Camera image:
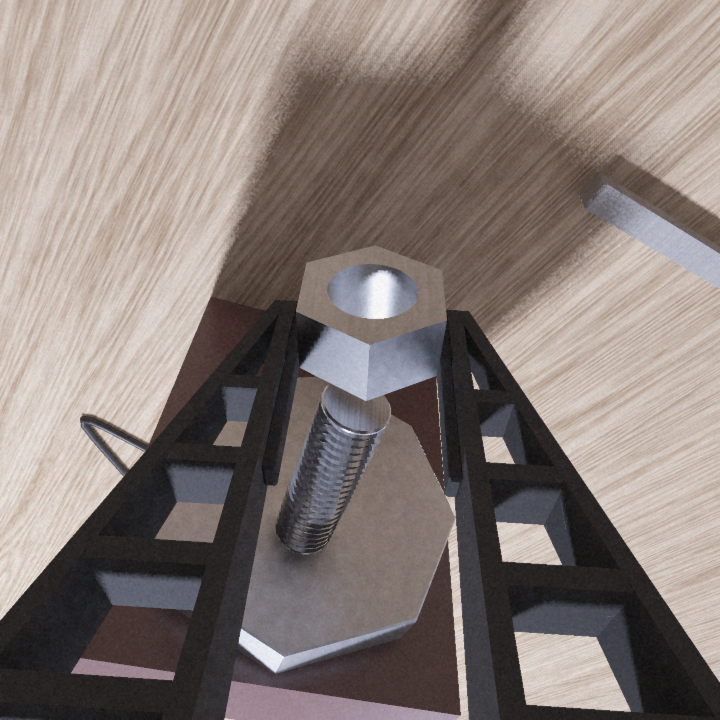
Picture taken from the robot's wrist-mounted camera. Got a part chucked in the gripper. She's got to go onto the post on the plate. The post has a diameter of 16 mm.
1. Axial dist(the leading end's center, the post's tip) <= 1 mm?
No
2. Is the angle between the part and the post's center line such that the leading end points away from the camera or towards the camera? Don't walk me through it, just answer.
Away
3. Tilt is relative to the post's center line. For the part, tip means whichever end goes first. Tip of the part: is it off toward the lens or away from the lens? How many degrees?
Away from the lens, 4°
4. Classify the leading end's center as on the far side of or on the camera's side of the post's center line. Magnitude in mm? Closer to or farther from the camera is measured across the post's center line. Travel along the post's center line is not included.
1.5 mm to the far side
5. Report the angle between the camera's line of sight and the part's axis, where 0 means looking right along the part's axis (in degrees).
48
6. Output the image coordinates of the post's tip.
[357, 403]
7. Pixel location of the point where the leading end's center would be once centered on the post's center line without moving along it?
[378, 355]
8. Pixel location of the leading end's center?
[369, 346]
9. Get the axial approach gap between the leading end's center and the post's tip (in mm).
14.5
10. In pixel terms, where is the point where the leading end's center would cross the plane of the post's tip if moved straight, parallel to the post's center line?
[349, 394]
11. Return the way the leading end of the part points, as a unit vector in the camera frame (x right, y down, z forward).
[-0.03, 0.73, 0.69]
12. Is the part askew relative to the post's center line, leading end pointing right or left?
Right
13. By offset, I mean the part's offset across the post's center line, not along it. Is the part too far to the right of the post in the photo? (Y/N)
N
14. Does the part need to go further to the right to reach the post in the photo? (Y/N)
Y
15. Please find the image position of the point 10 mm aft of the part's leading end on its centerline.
[371, 305]
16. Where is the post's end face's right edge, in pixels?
[388, 416]
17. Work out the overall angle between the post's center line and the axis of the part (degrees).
15
